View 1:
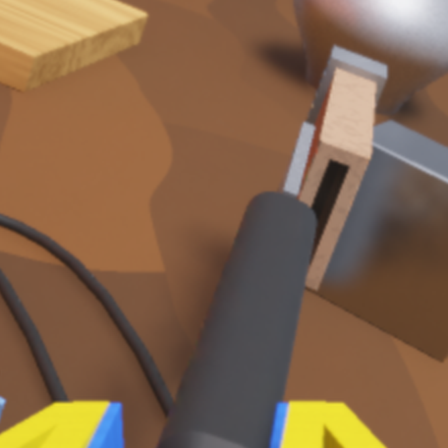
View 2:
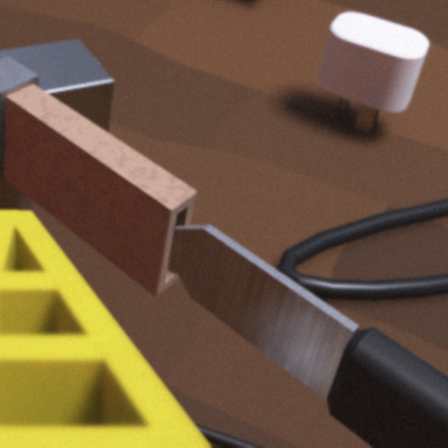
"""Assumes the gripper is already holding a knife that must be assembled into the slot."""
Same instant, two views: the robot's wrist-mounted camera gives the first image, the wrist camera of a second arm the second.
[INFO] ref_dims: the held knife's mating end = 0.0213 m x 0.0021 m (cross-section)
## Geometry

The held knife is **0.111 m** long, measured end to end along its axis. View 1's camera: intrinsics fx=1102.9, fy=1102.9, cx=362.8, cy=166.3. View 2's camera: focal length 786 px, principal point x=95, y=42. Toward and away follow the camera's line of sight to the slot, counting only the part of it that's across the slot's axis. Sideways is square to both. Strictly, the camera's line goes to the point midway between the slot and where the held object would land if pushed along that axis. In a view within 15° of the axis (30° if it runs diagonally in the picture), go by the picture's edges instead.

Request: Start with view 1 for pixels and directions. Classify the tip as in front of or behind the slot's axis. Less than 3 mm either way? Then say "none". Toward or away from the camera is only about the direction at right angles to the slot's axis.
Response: In front

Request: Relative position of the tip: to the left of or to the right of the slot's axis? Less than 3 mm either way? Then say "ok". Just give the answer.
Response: Left

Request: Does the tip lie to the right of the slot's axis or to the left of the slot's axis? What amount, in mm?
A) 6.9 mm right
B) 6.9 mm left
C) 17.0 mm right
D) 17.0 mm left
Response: B
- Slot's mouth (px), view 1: x=318, y=217
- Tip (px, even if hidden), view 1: x=292, y=165
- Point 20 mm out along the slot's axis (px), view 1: x=310, y=257
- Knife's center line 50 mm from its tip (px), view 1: x=261, y=273
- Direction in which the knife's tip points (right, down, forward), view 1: [0.03, -0.30, 0.95]
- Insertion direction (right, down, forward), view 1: [0.03, -0.30, 0.95]
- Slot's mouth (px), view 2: x=176, y=245
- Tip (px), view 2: x=173, y=242
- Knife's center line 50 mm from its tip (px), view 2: x=368, y=383
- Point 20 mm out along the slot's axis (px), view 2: x=242, y=293
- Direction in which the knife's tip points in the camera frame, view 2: [-0.71, -0.40, 0.58]
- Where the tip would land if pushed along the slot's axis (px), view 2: x=159, y=232
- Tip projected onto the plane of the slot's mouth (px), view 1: x=294, y=158
